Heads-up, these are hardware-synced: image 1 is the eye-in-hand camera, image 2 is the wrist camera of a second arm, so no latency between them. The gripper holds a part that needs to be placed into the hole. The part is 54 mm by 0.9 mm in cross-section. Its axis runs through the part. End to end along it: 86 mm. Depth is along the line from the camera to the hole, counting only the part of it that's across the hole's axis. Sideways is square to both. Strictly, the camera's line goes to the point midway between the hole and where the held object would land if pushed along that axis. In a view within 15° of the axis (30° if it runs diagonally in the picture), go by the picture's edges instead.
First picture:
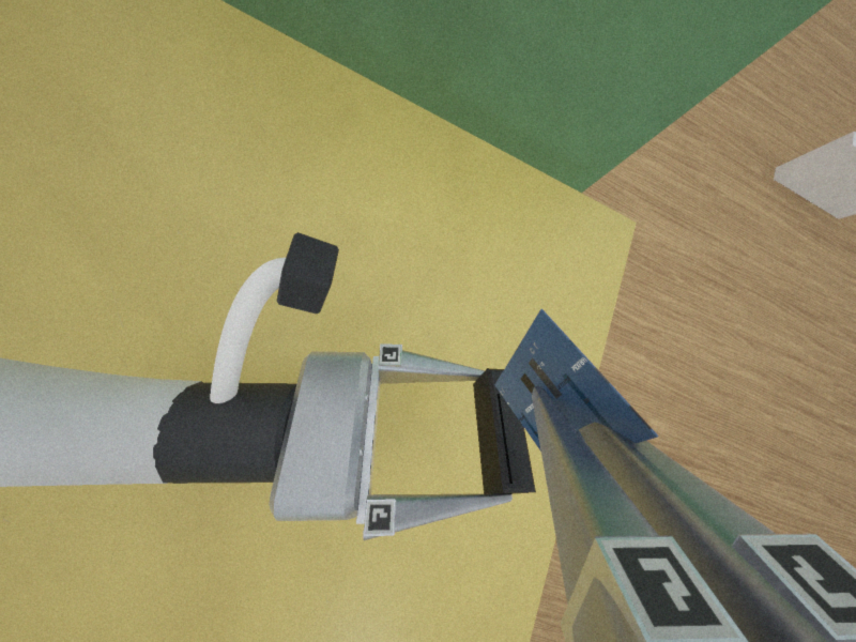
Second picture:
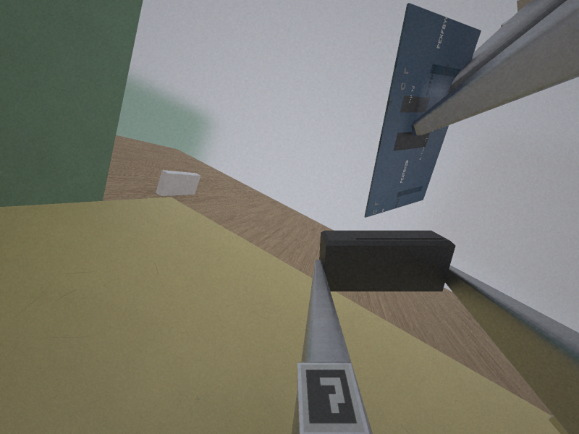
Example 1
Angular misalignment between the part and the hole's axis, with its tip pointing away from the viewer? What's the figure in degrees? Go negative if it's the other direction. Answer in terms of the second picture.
8.4
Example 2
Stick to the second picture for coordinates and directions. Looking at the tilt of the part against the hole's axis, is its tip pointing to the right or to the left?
Left
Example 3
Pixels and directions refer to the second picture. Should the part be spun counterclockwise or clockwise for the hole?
Clockwise
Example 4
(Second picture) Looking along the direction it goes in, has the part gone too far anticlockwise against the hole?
Yes
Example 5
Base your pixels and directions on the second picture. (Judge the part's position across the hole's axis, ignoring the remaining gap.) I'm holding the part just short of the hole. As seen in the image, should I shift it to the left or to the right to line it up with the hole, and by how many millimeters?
To the right, 4.8 mm
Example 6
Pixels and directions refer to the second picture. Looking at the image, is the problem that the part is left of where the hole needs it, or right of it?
It's left of it.
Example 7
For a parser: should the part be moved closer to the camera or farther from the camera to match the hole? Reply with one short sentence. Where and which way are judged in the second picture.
It should be moved closer to the camera.
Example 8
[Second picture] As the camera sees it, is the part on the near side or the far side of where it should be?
the far side
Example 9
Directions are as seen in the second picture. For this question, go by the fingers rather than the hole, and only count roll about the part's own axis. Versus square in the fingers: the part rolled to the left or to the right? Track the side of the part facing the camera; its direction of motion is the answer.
Right
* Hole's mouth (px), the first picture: (504, 435)
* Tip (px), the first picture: (521, 422)
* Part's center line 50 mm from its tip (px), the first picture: (553, 396)
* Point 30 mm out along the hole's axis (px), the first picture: (525, 424)
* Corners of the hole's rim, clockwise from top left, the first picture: (497, 394), (499, 394), (512, 482), (509, 482)
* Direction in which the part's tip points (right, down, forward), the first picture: [-0.02, 0.53, 0.85]
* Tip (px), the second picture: (396, 208)
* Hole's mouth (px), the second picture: (399, 238)
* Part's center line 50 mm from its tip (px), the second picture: (421, 116)
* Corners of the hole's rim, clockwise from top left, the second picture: (356, 238), (441, 238), (443, 239), (357, 239)
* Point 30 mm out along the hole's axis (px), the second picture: (408, 191)
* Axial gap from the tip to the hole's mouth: 19.1 mm
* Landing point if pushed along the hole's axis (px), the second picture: (391, 236)
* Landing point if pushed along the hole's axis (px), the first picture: (508, 429)
